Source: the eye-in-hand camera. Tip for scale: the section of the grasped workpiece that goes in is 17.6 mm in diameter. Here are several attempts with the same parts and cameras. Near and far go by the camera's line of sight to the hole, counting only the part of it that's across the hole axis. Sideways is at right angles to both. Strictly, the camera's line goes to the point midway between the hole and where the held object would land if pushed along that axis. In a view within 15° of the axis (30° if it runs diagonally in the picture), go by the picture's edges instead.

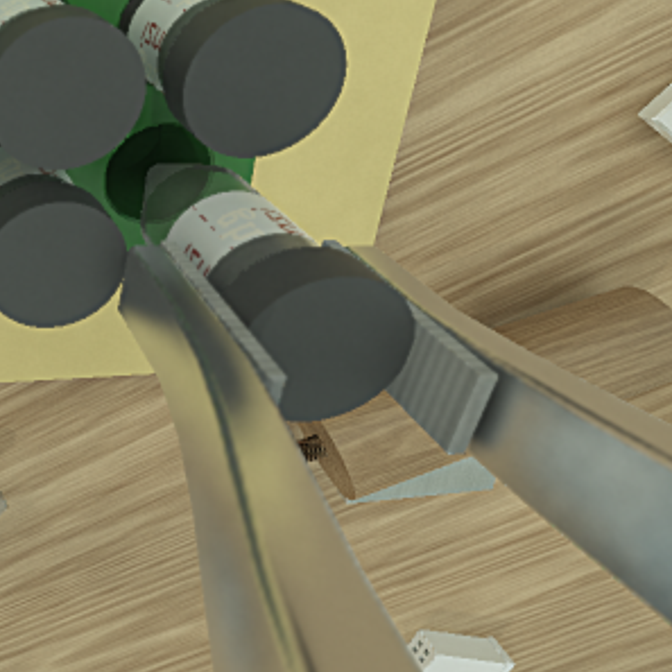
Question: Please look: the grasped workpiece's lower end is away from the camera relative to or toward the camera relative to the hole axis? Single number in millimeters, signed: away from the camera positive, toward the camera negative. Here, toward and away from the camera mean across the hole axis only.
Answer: 0.0

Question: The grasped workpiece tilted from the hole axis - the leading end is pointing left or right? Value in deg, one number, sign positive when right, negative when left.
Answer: 0

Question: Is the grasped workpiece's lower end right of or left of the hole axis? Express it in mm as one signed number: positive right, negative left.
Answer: 0.0

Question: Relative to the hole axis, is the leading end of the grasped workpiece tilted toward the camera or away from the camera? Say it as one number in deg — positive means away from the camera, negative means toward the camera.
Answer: 0

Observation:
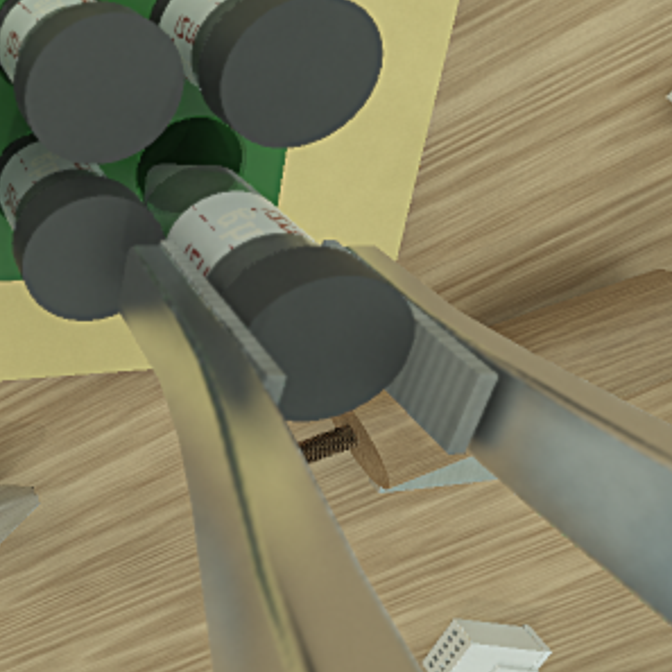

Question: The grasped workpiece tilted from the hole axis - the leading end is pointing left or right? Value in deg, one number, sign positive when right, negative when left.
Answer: 0

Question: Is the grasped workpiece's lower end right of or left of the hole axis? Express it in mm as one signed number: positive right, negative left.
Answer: -4.8

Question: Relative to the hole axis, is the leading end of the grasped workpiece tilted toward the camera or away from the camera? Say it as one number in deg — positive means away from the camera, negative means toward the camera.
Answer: 0

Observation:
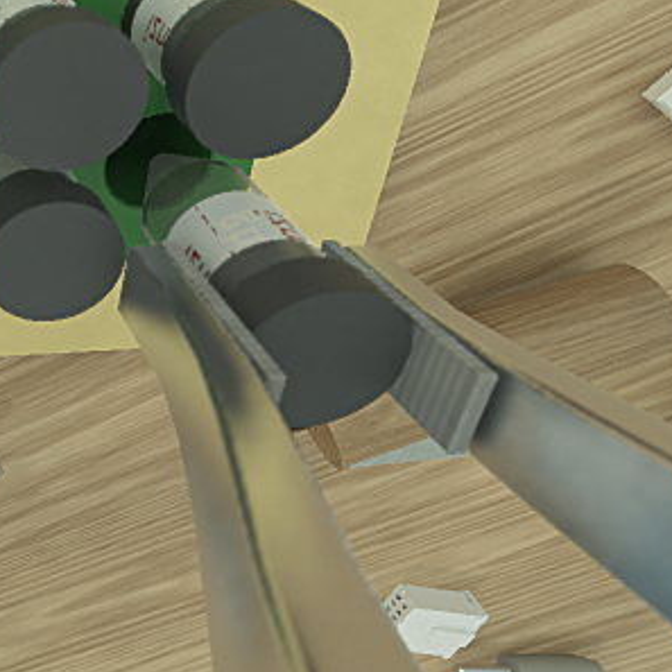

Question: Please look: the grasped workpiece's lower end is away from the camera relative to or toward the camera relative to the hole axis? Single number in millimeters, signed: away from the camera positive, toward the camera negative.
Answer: -0.5

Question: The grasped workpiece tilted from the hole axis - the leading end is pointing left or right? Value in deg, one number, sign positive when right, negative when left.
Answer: 0

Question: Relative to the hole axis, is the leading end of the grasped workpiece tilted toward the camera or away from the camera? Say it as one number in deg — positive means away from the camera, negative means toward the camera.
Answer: 0

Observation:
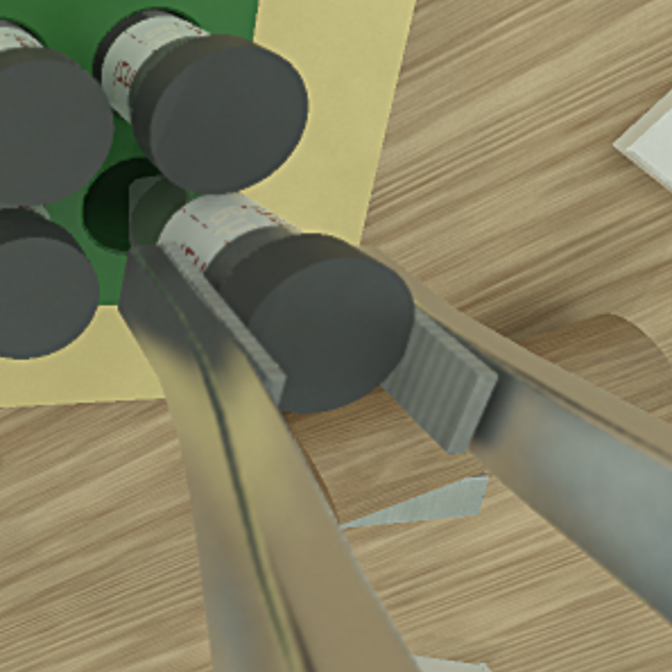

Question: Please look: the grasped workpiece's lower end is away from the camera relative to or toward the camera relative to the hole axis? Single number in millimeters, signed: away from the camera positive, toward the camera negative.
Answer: -2.4

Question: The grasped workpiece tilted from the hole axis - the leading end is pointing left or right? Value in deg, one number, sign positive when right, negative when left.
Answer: -5

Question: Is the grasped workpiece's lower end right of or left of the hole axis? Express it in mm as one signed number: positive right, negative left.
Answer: 2.6

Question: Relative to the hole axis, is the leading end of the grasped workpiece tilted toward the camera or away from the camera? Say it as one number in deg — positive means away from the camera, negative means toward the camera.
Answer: 1
